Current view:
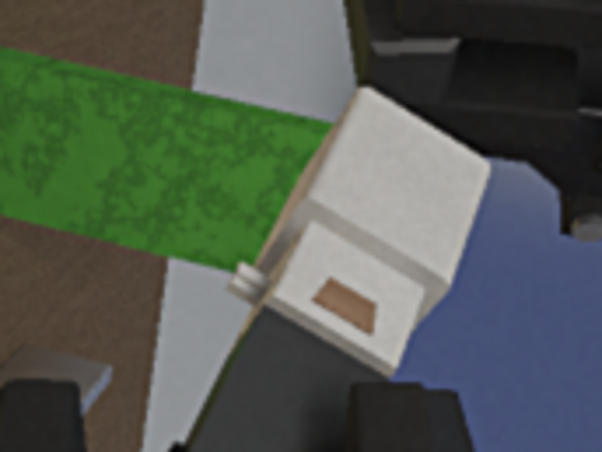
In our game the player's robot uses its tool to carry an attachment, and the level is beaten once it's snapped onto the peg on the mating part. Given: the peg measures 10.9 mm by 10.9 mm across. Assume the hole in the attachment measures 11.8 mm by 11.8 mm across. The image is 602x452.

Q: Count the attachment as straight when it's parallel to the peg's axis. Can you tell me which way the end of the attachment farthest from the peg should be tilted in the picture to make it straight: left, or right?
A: Right
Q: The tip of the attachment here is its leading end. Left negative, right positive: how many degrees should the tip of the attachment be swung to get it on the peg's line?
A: -20°
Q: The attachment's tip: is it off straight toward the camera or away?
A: Away, by 19°.
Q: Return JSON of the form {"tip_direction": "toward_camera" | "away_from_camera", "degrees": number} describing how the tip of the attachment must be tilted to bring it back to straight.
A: {"tip_direction": "toward_camera", "degrees": 19}
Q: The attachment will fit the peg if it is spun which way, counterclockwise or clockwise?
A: counterclockwise
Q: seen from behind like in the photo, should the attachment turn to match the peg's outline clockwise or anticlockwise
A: anticlockwise
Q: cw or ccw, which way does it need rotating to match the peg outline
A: ccw
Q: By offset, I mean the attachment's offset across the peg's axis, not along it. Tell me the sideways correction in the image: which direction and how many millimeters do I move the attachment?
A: Right, 4.1 mm
